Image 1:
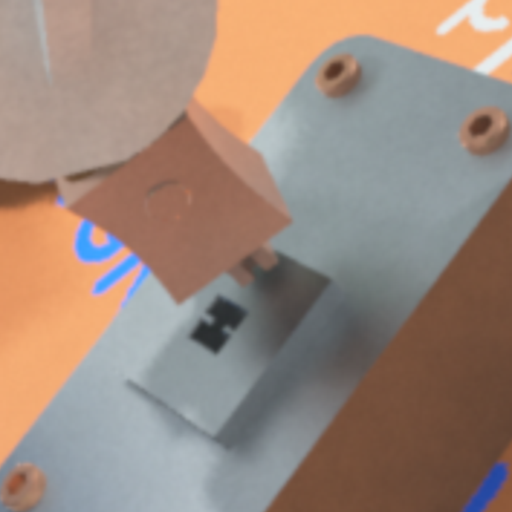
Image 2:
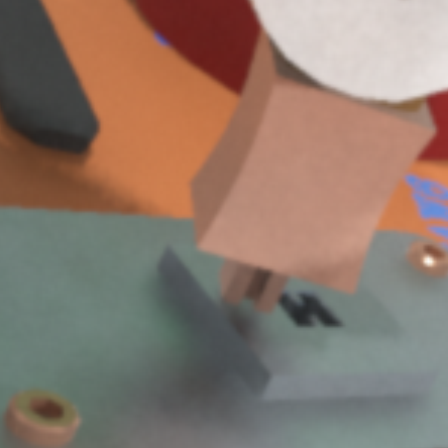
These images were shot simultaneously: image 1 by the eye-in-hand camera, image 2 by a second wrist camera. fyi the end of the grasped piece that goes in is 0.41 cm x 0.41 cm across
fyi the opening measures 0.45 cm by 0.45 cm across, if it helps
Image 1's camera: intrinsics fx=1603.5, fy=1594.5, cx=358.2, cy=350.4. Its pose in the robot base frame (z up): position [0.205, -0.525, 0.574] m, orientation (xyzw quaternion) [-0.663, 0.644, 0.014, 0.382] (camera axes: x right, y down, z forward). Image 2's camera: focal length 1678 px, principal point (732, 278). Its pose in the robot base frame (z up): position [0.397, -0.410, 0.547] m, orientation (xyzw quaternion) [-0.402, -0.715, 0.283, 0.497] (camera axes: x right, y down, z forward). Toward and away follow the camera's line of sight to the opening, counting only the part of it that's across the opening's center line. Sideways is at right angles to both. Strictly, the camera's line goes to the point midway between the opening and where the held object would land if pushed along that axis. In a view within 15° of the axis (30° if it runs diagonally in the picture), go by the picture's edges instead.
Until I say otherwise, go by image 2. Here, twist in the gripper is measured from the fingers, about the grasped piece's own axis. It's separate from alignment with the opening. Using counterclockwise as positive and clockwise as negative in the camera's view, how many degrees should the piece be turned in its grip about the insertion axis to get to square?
+9°
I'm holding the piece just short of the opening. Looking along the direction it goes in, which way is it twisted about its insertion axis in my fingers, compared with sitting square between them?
Clockwise
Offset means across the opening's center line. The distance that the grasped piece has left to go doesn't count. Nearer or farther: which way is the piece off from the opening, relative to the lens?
Nearer
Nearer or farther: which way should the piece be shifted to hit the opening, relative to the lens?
Farther
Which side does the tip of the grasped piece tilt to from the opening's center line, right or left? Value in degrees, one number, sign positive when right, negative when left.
0
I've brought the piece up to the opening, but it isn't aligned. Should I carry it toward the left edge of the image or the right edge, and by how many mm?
The right edge, 5 mm
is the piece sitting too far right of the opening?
no
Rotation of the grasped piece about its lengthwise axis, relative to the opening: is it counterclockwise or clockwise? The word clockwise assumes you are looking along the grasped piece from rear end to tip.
Clockwise
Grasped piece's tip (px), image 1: (255, 261)
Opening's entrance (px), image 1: (217, 324)
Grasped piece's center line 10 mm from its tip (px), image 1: (190, 199)
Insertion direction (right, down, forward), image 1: [0.51, 0.49, 0.71]
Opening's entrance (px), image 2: (306, 308)
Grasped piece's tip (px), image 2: (244, 294)
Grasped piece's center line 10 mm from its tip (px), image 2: (293, 190)
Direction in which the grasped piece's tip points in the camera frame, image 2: [-0.48, 0.80, 0.35]
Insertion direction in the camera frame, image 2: [-0.48, 0.80, 0.35]
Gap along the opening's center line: 1 mm
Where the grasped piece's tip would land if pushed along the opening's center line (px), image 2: (238, 305)
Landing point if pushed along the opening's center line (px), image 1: (262, 267)
